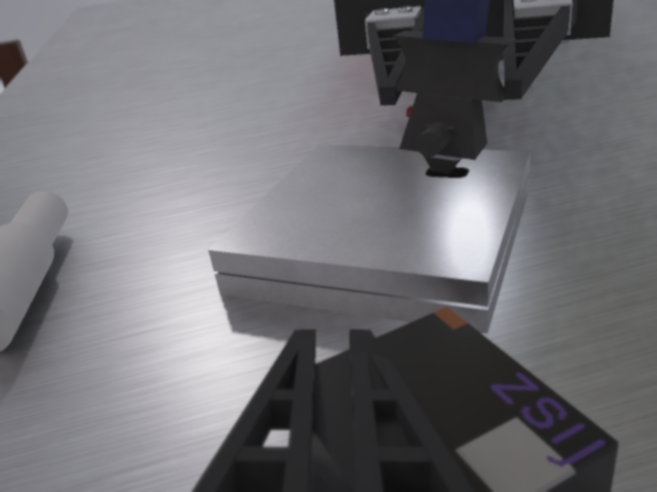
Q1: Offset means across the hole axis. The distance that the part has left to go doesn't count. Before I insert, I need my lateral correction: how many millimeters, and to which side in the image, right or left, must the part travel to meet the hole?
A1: 1.4 mm, right
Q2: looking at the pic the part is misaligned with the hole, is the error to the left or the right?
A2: to the left
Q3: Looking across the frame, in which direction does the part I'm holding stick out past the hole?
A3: To the left.
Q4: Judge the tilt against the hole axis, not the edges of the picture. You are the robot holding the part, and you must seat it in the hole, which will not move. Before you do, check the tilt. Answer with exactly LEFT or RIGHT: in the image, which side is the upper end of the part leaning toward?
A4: RIGHT
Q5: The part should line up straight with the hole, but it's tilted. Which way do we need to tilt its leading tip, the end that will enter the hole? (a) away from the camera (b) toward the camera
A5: a
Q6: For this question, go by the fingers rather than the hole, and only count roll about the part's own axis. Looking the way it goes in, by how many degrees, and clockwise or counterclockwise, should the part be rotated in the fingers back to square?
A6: It should be rotated 11° counterclockwise back to square.
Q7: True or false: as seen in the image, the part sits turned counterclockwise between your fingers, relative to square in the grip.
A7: False
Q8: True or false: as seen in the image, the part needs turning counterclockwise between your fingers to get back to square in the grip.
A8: True
